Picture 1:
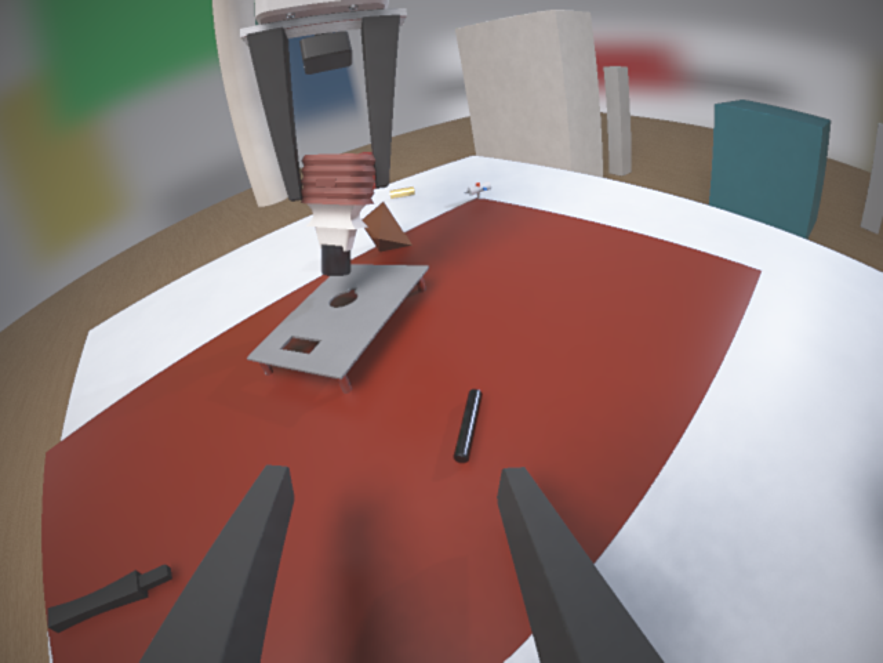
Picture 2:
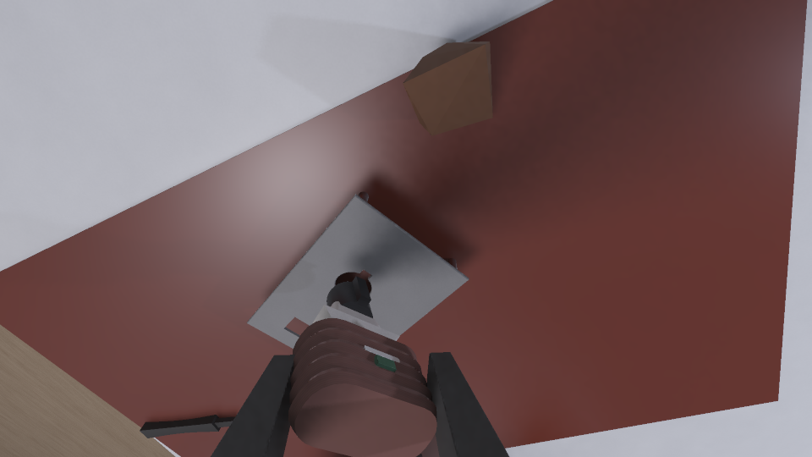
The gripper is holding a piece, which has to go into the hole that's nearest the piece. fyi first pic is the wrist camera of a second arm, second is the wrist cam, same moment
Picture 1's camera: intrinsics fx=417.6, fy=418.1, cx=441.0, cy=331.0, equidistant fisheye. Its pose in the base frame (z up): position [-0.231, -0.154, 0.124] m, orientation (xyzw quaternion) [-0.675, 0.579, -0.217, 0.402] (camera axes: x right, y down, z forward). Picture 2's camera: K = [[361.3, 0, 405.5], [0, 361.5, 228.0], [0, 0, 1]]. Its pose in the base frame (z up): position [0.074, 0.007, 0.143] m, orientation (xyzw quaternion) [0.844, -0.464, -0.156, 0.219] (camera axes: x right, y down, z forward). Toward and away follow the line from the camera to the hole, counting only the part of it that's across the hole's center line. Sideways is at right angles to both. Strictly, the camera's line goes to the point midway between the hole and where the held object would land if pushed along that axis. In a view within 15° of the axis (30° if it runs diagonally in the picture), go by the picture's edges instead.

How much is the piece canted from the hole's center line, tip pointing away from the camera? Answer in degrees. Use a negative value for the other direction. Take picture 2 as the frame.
+15
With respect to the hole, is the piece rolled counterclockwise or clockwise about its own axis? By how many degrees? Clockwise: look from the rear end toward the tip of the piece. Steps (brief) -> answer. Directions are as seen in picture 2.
Across its tip, its midline runs from (330, 291) to (363, 305)
Matched to the hole, that would run from (331, 289) to (362, 306)
So it's rolled about 5° counterclockwise
Answer: Counterclockwise, 5°
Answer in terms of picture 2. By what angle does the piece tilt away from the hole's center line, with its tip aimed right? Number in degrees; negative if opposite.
-14
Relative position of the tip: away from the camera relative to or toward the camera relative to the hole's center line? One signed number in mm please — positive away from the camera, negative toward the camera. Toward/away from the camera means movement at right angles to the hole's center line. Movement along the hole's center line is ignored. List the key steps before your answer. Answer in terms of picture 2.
Picture 2: tip at (346, 298), hole at (353, 287)
Picture 1: tip at (335, 273), hole at (343, 298)
Let g be the gap along the axis, d the offset away from picture 2's camera, and s the offset to the right in picture 2
s ≈ -1.3 mm
In picture 2 it looks 5.6 mm out along the axis: 0.67 g + 0.75 d = 5.6
In picture 1 it looks 16.1 mm out along the axis: 0.89 g - 0.44 d - 0.16 s = 16.1
Solving: g = 14.9 mm, d = -5.9 mm
Answer: -5.9
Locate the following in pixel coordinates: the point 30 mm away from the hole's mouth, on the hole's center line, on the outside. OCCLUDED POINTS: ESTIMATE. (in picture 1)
(328, 255)
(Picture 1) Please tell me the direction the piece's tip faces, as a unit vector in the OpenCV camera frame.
[-0.07, 0.93, 0.36]
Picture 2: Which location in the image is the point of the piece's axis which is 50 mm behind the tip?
(361, 375)
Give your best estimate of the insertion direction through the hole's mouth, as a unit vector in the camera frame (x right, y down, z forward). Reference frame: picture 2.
[0.06, -0.51, 0.86]
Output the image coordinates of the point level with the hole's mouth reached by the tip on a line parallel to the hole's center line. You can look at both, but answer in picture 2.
(353, 277)
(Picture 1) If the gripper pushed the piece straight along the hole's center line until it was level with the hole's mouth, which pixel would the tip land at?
(343, 294)
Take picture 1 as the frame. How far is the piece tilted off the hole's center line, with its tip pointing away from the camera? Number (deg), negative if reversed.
-10
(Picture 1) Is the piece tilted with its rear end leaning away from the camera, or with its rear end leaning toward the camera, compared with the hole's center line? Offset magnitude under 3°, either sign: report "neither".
Away
